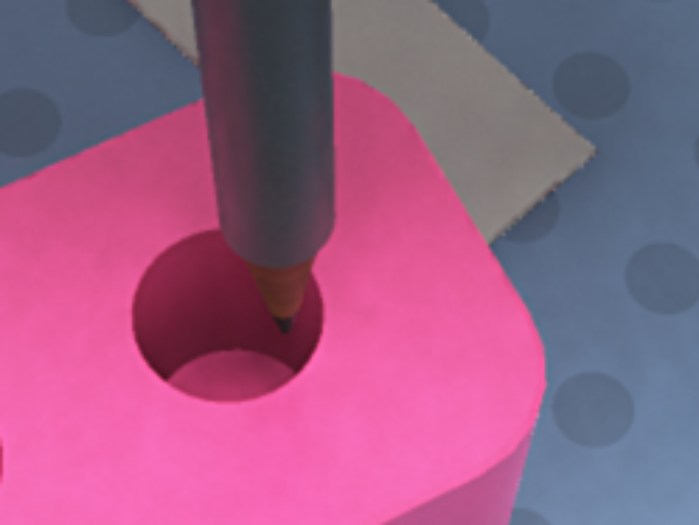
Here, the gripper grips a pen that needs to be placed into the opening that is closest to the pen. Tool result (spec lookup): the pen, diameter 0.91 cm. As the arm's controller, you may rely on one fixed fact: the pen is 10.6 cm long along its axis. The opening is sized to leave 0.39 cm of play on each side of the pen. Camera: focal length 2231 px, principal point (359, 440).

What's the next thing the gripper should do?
Shift the pen 5.0 mm left and 2.9 mm to the far side. Then guide it straight in.
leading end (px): (285, 329)
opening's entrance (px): (227, 314)
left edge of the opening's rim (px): (131, 317)
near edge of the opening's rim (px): (230, 402)
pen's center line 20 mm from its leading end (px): (277, 222)
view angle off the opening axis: 25.2 degrees
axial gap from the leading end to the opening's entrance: 2.6 mm
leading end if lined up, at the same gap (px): (227, 301)
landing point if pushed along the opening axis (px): (285, 342)
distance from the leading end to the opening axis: 5.8 mm
